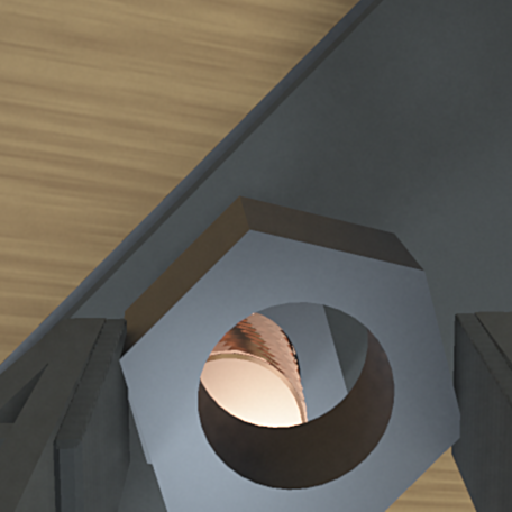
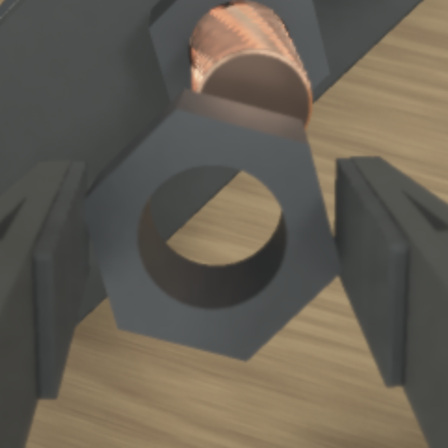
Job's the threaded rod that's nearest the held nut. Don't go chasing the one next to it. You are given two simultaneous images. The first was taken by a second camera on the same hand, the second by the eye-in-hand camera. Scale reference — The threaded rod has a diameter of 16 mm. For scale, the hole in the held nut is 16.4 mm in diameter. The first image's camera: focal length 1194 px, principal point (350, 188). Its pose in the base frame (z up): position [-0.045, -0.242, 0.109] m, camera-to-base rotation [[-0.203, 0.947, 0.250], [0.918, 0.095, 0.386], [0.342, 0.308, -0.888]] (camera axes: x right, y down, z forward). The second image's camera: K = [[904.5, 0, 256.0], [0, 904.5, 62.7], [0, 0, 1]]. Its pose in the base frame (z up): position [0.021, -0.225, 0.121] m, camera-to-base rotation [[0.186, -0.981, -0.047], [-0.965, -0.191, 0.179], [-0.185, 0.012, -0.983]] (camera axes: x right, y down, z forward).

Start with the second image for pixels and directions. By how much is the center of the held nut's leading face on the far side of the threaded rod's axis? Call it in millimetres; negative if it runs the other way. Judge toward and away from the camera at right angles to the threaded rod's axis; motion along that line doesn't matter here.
9
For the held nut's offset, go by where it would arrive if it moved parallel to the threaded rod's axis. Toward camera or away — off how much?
9 mm away from the camera.
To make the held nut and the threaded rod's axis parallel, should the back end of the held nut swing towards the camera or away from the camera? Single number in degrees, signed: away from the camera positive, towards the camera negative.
9
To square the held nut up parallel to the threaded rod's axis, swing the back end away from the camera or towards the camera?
away
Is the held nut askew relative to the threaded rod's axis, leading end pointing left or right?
right
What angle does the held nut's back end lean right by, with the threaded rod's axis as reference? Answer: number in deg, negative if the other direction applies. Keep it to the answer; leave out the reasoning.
-3
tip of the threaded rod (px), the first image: (228, 430)
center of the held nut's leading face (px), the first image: (281, 344)
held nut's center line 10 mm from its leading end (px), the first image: (292, 382)
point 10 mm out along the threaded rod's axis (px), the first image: (226, 458)
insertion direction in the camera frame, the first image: [-0.08, -0.05, 1.00]
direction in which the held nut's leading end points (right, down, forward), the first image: [-0.15, -0.20, 0.97]
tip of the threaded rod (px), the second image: (254, 107)
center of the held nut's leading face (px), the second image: (216, 201)
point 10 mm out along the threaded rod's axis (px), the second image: (260, 135)
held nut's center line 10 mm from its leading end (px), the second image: (213, 227)
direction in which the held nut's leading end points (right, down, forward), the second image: [-0.01, -0.14, 0.99]
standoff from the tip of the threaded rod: 7 mm
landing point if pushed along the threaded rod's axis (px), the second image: (214, 178)
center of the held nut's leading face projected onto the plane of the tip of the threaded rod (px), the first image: (279, 331)
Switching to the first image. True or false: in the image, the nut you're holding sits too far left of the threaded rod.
False
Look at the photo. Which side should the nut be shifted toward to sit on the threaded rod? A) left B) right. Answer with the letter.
A
